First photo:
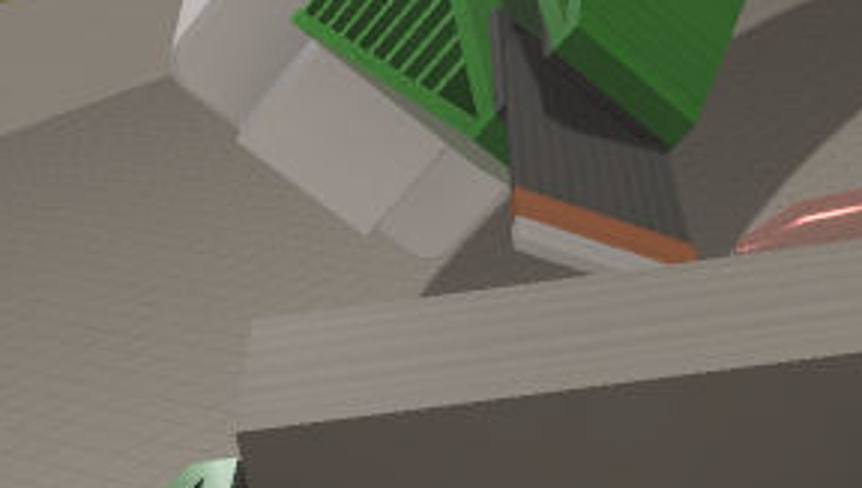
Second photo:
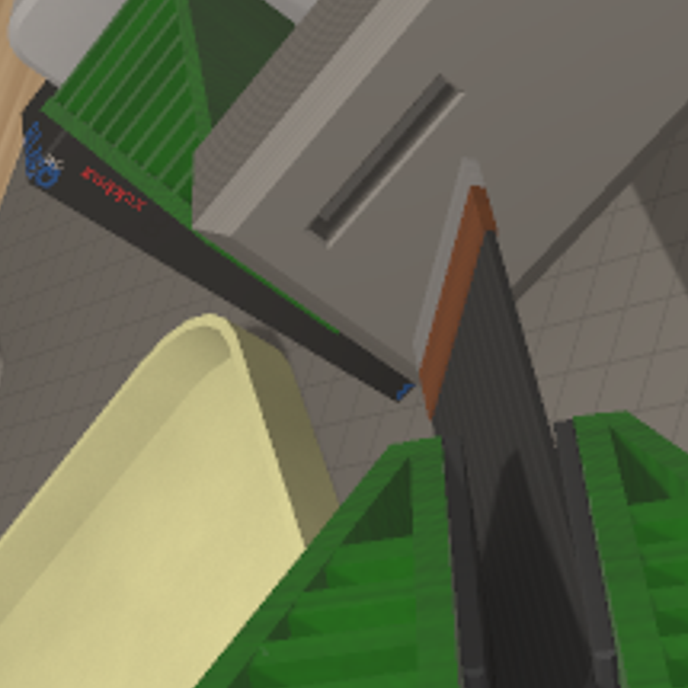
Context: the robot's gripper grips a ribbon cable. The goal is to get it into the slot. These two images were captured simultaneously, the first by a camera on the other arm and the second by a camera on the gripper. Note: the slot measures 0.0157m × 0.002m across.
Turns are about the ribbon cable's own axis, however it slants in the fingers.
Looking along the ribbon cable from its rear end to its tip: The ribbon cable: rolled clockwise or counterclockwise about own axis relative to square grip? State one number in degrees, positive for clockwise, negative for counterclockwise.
21

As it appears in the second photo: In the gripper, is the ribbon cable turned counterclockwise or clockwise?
clockwise
